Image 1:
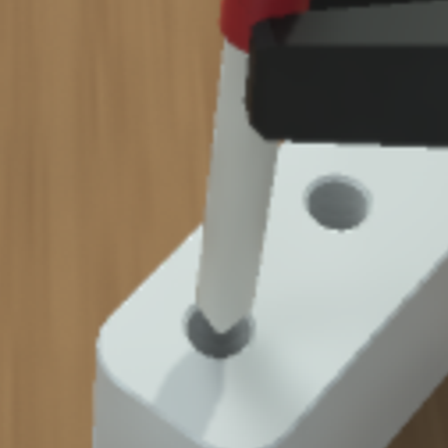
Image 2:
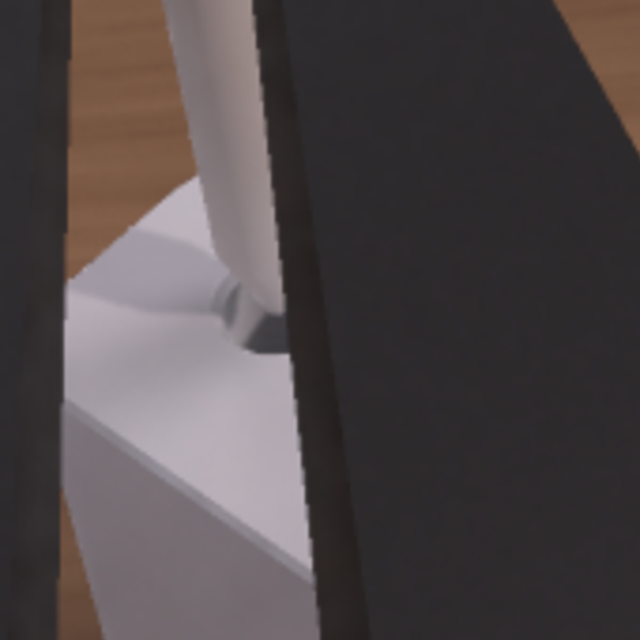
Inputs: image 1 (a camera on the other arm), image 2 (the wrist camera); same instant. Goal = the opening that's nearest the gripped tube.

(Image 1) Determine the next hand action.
It's lined up and straight, so guide it straight in.
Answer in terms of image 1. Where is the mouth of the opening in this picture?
(218, 327)
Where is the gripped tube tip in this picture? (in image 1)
(221, 326)
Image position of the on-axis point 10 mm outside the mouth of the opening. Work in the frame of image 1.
(224, 285)
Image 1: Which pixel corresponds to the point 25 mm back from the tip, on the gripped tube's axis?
(235, 216)
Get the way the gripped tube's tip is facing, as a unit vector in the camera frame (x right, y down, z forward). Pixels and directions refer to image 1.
[0.00, 0.60, 0.80]
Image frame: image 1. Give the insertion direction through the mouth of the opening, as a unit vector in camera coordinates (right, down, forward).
[0.00, 0.60, 0.80]
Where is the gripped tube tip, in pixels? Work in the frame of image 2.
(276, 305)
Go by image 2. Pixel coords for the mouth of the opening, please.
(276, 303)
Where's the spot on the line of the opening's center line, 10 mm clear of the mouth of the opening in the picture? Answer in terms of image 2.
(258, 209)
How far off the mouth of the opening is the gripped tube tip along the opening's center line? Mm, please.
0.2 mm
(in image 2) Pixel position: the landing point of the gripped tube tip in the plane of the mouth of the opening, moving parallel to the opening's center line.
(277, 306)
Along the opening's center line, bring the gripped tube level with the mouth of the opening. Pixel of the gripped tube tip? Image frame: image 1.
(220, 327)
